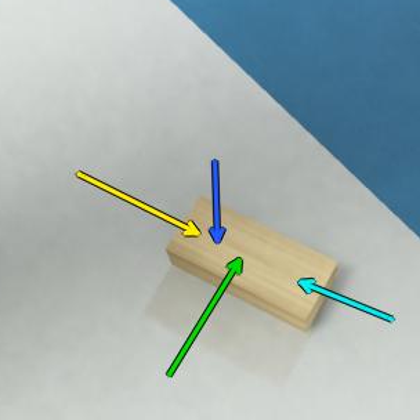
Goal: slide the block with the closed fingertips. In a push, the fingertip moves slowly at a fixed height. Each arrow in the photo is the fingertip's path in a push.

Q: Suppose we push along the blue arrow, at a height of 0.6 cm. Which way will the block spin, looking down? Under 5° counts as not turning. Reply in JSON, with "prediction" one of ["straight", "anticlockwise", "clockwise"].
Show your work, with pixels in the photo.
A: The push goes from (215, 161) to (217, 240).
In the photo, it goes mostly down.
The center of mass is at (252, 263).
The push's line passes left of the center of mass.
Pushing down, left of the center of mass, turns it counterclockwise.
Answer: {"prediction": "anticlockwise"}
